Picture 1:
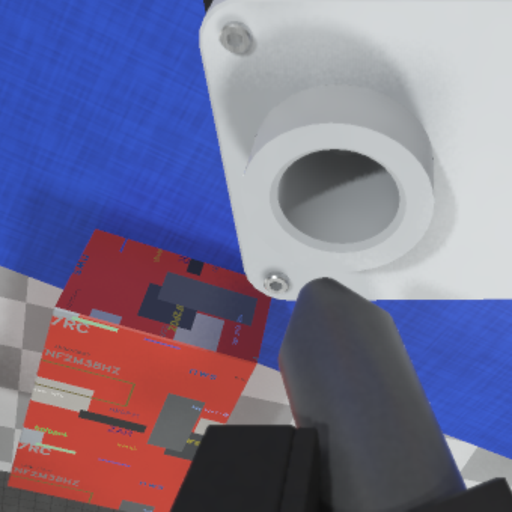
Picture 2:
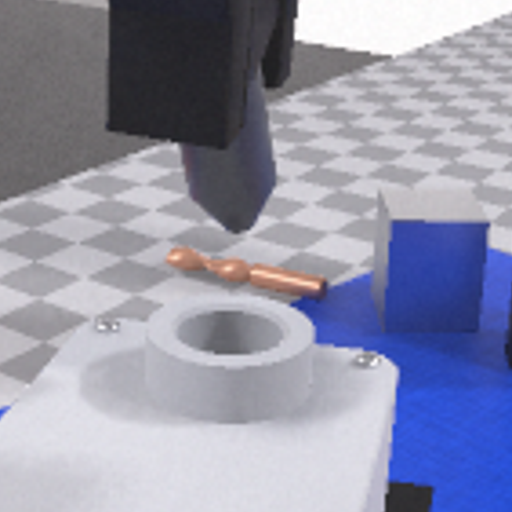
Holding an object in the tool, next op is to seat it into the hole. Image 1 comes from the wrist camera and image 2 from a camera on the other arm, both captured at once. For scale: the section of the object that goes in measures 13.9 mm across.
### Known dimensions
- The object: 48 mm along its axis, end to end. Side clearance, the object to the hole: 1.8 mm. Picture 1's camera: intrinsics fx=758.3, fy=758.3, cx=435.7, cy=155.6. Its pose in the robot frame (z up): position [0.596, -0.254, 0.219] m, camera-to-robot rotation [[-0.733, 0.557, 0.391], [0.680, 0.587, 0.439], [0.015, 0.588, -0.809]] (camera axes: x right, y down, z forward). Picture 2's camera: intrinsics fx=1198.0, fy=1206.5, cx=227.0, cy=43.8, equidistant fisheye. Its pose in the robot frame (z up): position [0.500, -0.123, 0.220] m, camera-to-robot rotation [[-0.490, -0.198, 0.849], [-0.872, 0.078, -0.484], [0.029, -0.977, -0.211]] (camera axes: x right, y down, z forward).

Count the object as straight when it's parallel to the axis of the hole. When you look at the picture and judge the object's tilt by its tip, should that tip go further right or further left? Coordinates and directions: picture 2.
The tip should go further left.
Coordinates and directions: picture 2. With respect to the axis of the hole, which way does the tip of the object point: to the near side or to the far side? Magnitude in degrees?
20° to the far side
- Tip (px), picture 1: (318, 292)
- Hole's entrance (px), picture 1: (338, 203)
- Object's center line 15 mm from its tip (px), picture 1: (355, 394)
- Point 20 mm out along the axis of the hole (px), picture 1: (323, 308)
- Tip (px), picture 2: (239, 222)
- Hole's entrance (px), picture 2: (230, 327)
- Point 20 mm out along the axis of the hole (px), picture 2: (234, 211)
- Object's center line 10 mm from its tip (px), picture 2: (230, 172)
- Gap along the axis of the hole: 18.0 mm
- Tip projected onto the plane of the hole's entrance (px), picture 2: (235, 326)
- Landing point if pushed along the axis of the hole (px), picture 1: (332, 198)
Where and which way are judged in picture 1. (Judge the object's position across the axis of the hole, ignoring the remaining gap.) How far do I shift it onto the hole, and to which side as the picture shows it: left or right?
0.8 mm to the right
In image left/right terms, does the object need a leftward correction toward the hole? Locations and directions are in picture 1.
No
